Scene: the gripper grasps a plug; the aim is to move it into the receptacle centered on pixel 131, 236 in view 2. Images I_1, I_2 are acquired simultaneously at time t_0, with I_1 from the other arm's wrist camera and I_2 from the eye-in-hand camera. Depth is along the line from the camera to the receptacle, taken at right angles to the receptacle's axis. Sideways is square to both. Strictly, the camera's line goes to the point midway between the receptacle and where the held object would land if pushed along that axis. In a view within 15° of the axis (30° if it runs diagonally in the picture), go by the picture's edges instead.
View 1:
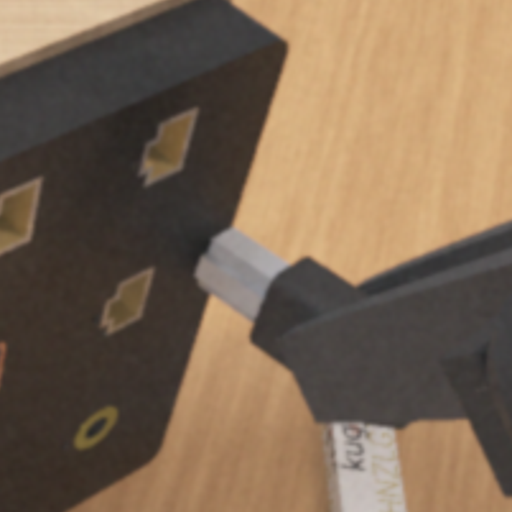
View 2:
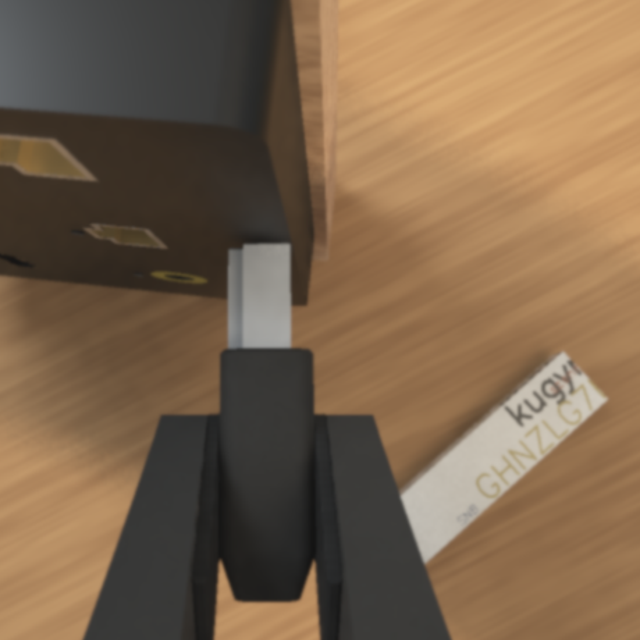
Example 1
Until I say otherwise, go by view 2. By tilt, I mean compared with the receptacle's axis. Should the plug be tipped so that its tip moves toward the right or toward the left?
Its tip should move toward the right.
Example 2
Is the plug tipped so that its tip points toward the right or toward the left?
Its tip points toward the left.
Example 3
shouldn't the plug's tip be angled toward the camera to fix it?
yes
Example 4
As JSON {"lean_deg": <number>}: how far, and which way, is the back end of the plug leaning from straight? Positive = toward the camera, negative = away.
{"lean_deg": 2}
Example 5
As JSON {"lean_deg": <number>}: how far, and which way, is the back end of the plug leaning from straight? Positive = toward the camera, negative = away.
{"lean_deg": 2}
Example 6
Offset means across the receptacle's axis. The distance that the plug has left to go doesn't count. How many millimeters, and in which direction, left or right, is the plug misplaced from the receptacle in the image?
20.5 mm, right
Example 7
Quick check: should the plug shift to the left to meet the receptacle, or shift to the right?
It should shift to the left.
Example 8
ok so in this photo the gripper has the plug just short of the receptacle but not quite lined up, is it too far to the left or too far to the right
too far to the right
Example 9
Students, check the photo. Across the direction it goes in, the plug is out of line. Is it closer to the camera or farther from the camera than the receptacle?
Closer
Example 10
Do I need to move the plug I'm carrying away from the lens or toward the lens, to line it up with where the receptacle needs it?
I need to move it away from the lens.
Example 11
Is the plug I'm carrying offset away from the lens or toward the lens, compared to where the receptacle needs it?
It's offset toward the lens.
